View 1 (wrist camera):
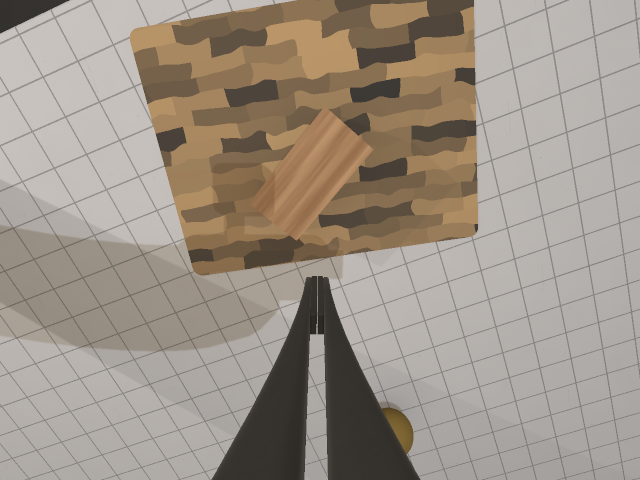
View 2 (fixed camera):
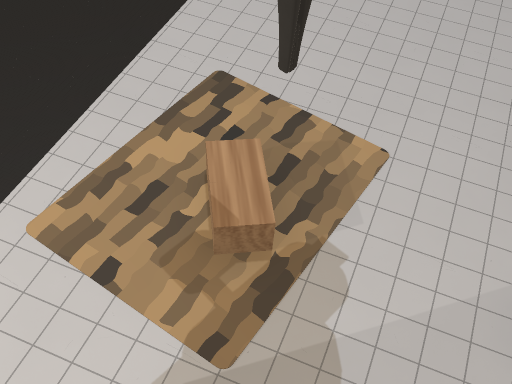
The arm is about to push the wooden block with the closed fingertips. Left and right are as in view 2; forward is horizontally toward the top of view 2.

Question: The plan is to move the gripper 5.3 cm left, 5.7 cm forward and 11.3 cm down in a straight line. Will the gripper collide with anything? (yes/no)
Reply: no
